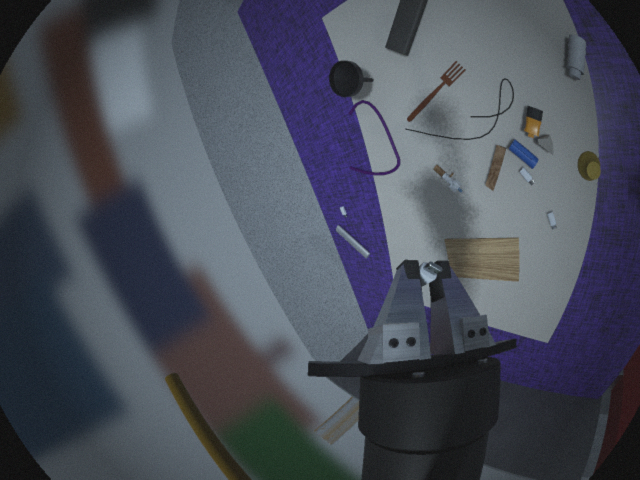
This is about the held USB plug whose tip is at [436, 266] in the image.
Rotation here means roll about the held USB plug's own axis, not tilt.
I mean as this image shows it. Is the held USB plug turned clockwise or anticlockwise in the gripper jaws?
Clockwise
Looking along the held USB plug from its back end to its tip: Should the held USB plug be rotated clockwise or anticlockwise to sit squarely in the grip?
Clockwise
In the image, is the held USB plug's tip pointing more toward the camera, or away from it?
Toward
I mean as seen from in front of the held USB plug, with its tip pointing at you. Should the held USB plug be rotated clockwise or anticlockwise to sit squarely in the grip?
Anticlockwise
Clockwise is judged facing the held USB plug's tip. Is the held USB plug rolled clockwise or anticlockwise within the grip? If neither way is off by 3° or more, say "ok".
Clockwise
